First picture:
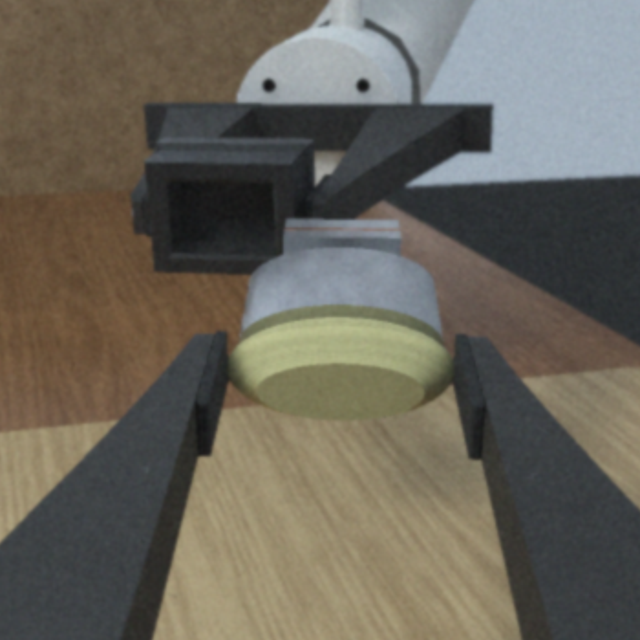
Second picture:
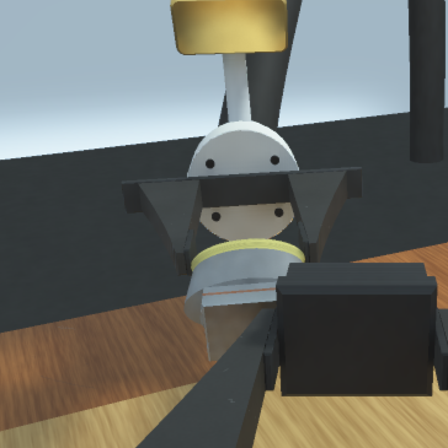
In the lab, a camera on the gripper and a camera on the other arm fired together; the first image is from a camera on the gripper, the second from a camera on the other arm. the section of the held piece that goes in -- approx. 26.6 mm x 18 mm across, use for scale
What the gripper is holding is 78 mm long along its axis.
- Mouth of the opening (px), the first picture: [220, 219]
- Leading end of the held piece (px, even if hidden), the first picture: [342, 254]
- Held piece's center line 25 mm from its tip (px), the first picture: [341, 289]
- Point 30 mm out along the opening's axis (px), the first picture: [185, 255]
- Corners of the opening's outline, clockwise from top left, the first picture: [164, 182], [271, 183], [275, 257], [171, 254]
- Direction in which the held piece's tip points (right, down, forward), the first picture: [0.01, -0.42, 0.91]
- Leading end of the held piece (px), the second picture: [251, 330]
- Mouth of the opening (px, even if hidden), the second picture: [356, 309]
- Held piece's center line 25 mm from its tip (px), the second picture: [250, 301]
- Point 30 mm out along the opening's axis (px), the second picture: [356, 274]
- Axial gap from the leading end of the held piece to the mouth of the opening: 2.2 mm
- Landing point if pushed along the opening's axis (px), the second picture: [250, 333]
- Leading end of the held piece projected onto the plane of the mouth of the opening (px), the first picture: [343, 251]
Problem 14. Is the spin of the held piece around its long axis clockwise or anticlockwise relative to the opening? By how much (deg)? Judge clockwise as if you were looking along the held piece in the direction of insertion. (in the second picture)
2° clockwise
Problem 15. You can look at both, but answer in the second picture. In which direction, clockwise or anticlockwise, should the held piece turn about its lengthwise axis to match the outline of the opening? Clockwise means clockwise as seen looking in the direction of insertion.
Anticlockwise
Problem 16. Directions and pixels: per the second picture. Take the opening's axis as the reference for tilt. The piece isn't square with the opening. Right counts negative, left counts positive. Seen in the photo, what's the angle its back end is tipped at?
8°
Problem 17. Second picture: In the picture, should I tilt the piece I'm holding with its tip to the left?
Yes
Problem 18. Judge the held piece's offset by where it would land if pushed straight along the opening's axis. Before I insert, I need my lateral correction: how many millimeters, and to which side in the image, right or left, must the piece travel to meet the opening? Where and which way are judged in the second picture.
28.6 mm, right
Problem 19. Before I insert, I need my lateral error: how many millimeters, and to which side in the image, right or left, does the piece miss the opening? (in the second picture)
28.6 mm, left
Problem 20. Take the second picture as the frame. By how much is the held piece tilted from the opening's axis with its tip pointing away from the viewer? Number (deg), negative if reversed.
-3
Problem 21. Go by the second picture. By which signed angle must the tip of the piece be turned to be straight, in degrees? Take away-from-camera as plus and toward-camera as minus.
+3°
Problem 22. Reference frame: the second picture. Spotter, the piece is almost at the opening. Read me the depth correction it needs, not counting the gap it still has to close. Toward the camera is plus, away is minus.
+12.9 mm
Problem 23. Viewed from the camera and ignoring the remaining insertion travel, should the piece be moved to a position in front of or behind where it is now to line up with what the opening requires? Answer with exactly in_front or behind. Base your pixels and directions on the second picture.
in_front
